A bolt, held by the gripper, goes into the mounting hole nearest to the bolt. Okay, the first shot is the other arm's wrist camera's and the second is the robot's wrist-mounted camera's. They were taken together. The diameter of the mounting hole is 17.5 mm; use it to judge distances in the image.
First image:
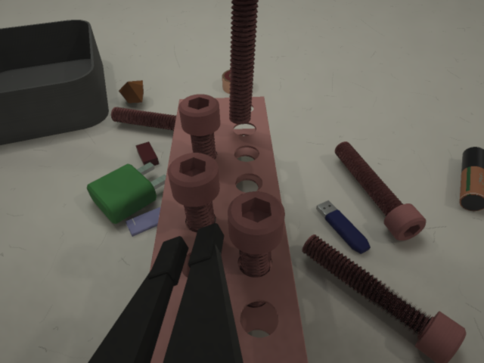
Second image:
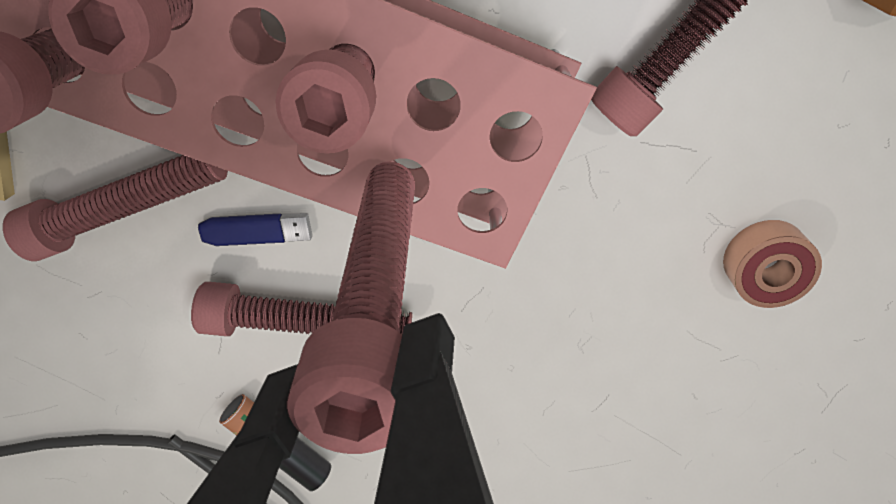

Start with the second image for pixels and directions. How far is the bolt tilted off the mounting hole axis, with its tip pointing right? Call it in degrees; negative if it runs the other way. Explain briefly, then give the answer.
Tip at [391, 182]
50 mm back along its center line: [375, 271]
If it were straight, that would be at [369, 259]
The difference has a component of 8.0 px right
At about 3.9 px/mm, that's 8.0 / 3.9 = 2.1 mm
Its rear end leans asin(2.1 / 50) = 2° that way, so its tip points left
Answer: -2

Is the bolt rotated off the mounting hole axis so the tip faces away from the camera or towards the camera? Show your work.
If it were straight, the bolt would be seen about 24° from end-on
It's seen about 28° from end-on
Its rear end leans 28 - 24 = 4° away from the camera, so its tip points towards the camera
Answer: towards

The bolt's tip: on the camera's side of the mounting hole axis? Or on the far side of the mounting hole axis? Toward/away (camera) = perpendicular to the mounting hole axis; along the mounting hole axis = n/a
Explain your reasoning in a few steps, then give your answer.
The second image: tip at [391, 182], mounting hole at [403, 182]
The first image: tip at [239, 119], mounting hole at [244, 128]
Let g be the gap along the axis, d the offset away from the second image's camera, and s the offset to the right in the second image
s ≈ -4.1 mm
In the second image it looks 1.0 mm out along the axis: 0.41 g + 0.91 d + 0.02 s = 1.0
In the first image it looks 6.9 mm out along the axis: 0.81 g + 0.08 d + 0.58 s = 6.9
Solving: g = 11.9 mm, d = -4.2 mm
Answer: camera's side

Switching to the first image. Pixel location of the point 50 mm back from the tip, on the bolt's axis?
[242, 49]

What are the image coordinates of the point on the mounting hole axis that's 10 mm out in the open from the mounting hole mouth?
[244, 117]

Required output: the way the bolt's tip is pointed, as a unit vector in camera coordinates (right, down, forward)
[-0.04, 0.75, 0.66]

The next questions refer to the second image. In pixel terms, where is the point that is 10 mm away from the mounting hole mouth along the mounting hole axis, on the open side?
[401, 194]

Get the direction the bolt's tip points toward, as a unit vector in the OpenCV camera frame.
[0.00, -0.54, 0.84]

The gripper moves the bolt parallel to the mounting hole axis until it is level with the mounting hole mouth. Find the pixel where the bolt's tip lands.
[394, 168]

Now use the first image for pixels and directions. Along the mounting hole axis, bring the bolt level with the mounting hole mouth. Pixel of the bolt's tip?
[240, 132]
